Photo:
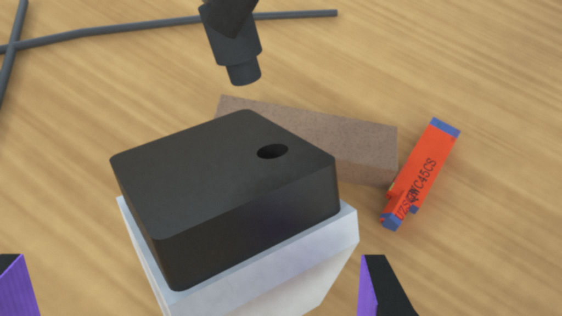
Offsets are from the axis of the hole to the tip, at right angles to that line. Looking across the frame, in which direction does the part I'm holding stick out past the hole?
To the left.

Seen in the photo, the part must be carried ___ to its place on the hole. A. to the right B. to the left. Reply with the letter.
A

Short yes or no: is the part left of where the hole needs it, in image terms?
Yes

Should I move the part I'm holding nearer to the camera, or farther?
I should move it nearer.

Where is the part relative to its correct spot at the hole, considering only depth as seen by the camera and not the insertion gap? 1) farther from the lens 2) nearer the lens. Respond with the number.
1

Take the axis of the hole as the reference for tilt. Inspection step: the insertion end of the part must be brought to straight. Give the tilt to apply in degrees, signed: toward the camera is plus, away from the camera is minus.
3°

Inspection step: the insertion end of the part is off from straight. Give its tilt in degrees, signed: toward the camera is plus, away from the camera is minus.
-3°

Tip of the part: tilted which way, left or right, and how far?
6° to the right

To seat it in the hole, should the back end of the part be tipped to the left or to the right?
right

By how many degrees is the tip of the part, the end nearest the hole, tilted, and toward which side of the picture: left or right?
6° to the right
